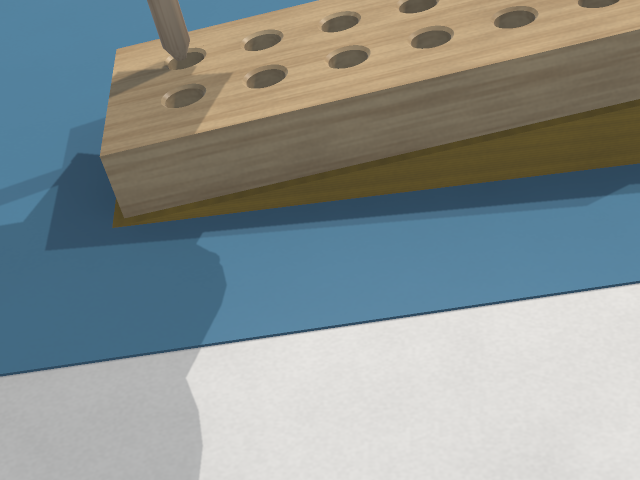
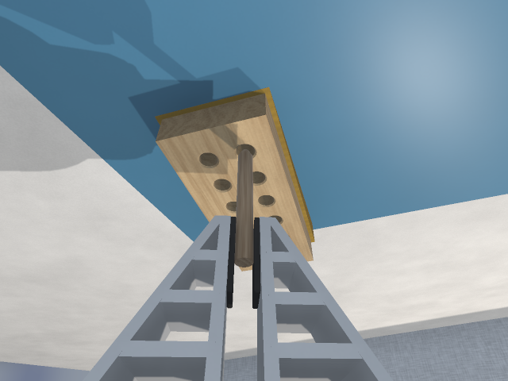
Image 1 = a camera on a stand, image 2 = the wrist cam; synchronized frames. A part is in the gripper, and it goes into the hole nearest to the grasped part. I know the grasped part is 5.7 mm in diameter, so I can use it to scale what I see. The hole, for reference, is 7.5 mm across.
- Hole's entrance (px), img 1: x=185, y=58
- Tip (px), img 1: x=181, y=58
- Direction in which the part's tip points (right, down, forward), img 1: [0.21, 0.79, 0.57]
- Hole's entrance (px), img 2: x=245, y=152
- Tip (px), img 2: x=245, y=151
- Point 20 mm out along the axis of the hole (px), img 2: x=244, y=190
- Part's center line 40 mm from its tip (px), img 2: x=244, y=236
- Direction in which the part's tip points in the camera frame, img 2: [-0.02, -0.74, 0.67]
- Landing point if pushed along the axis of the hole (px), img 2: x=245, y=150
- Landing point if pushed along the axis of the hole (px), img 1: x=181, y=58
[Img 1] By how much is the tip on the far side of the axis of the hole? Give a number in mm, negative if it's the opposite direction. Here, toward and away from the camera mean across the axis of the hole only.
0.3
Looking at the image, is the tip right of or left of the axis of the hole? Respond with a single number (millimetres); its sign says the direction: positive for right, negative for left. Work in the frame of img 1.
-0.7
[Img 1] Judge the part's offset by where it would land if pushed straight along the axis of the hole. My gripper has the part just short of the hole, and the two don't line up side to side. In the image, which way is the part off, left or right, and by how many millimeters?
Left, 0.7 mm
